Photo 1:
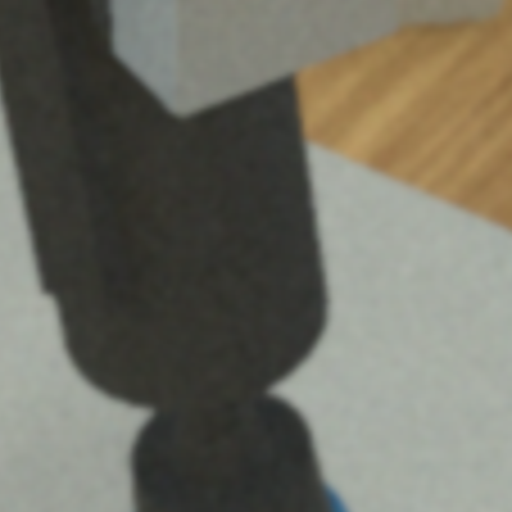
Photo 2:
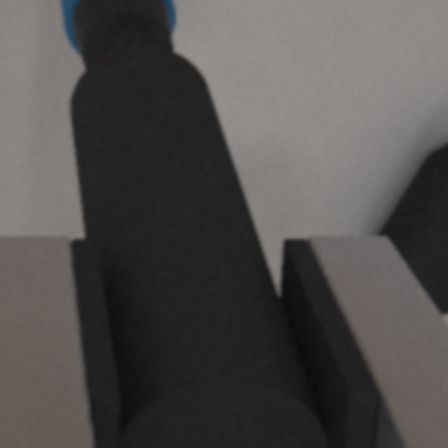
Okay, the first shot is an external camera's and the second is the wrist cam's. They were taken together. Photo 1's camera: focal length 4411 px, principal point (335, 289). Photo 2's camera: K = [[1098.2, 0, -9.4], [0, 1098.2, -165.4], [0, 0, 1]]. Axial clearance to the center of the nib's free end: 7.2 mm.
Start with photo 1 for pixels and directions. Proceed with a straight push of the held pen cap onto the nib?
Yes. It's lined up and straight, so guide it straight on.
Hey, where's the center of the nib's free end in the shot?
(211, 392)
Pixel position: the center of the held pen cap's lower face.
(196, 319)
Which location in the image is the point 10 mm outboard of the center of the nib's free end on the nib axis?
(194, 288)
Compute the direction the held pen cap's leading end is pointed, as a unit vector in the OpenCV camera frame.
[0.11, 0.72, 0.69]
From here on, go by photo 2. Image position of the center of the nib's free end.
(133, 74)
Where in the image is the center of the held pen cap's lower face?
(140, 105)
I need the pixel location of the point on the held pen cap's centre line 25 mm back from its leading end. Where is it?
(169, 236)
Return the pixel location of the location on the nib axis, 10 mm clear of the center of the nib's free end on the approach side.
(143, 116)
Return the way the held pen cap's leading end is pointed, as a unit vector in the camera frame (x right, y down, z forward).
[0.00, -0.34, 0.94]
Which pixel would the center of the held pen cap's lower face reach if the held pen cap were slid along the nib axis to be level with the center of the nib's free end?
(133, 76)
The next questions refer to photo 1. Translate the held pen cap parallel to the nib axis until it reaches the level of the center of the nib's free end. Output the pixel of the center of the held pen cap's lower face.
(208, 393)
